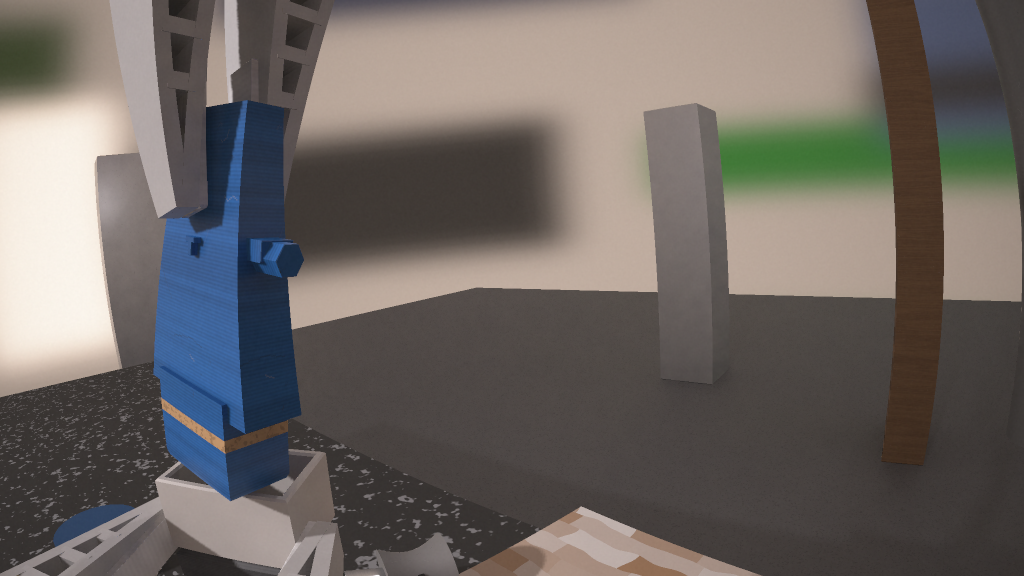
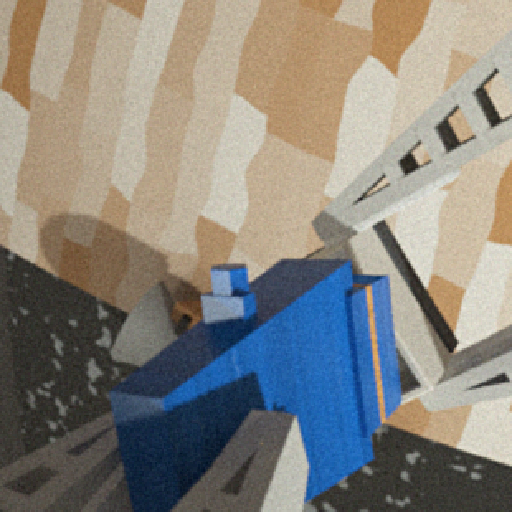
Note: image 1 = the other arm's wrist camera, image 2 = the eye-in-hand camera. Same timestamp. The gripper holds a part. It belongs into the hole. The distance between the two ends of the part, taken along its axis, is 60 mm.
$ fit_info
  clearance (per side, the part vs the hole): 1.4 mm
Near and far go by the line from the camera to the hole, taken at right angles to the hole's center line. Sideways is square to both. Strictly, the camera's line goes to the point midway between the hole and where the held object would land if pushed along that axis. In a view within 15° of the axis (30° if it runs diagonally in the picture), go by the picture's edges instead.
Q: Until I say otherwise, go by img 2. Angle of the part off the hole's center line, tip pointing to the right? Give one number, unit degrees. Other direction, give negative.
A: 3

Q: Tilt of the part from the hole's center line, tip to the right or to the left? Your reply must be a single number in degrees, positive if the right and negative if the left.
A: 3

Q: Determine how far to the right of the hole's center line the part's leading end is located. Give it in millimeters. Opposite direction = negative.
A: 4.2

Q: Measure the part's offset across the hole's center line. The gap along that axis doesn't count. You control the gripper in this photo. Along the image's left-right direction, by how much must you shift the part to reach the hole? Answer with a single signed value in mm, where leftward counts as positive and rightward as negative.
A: +4.2 mm

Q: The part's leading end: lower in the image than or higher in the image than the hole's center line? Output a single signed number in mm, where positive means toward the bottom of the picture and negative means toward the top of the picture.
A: -2.1

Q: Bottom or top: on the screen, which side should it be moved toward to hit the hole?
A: bottom

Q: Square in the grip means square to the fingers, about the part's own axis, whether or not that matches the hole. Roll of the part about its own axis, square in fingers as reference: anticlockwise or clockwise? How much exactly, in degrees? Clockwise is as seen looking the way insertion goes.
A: 4° anticlockwise

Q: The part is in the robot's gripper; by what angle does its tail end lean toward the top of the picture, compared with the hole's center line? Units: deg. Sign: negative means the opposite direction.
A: 5

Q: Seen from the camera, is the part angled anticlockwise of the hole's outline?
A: No

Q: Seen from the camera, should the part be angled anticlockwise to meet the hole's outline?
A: Yes
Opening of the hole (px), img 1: (240, 466)
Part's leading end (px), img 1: (225, 466)
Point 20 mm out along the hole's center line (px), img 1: (223, 363)
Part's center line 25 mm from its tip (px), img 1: (217, 329)
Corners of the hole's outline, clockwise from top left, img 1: (167, 476), (209, 442), (313, 454), (280, 494)
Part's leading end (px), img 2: (359, 337)
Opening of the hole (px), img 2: (341, 342)
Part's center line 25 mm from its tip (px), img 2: (294, 383)
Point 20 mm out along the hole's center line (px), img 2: (298, 390)
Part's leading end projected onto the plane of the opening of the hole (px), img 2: (364, 332)
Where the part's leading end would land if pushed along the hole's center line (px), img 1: (228, 477)
